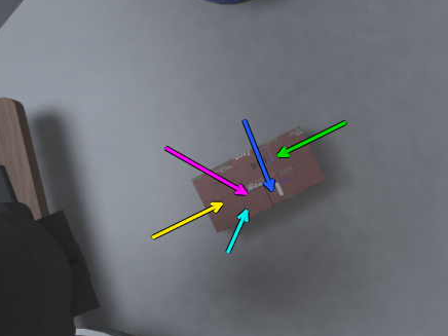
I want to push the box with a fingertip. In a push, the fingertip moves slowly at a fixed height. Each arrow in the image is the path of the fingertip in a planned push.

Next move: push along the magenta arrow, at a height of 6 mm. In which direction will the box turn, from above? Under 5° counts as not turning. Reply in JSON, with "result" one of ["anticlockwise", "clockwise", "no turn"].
{"result": "anticlockwise"}
